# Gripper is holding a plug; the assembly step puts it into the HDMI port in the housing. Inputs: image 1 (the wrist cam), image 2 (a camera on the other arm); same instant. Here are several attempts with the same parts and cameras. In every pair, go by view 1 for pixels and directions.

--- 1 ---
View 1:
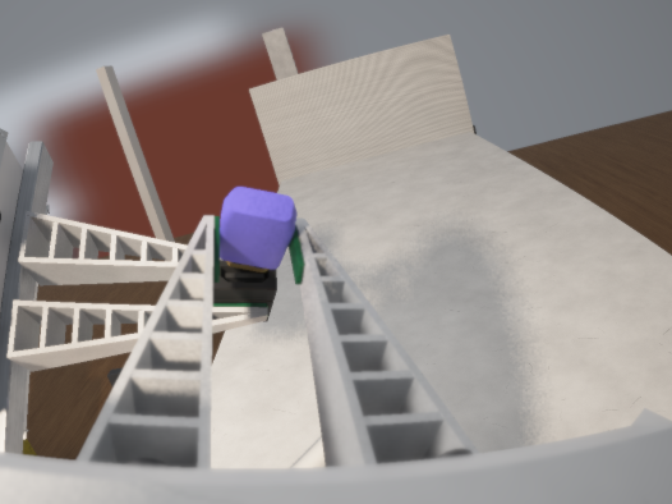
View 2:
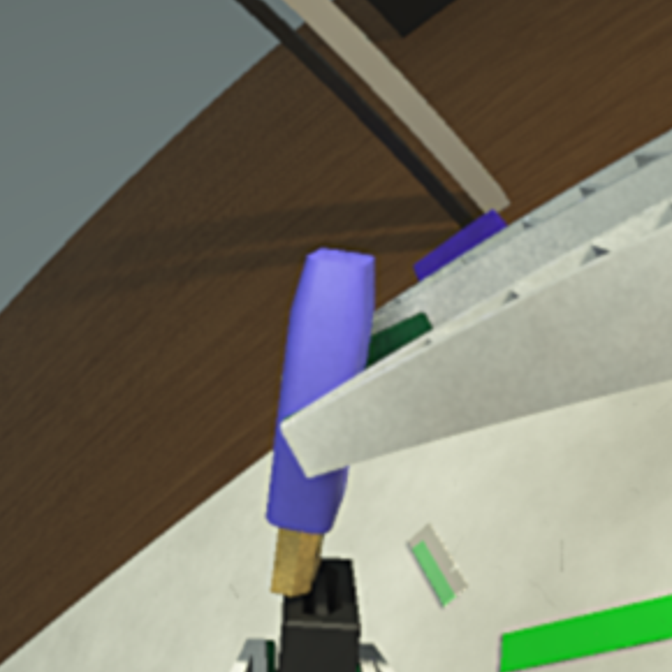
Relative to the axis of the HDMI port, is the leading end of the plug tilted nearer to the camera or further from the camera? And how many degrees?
further, 3°
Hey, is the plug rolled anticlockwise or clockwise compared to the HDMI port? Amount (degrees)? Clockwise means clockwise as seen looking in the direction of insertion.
clockwise, 10°
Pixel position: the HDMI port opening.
[245, 274]

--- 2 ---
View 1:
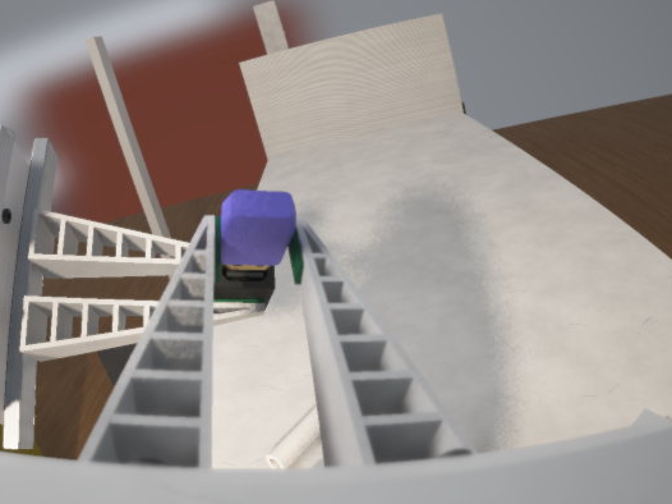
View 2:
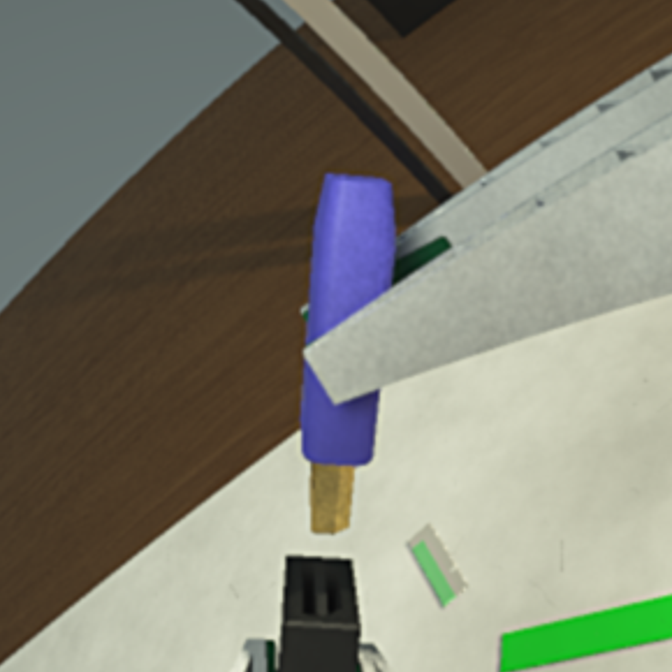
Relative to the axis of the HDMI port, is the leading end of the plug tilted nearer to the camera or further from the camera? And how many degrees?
0°
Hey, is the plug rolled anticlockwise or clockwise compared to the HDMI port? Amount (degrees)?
0°
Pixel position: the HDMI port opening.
[245, 273]
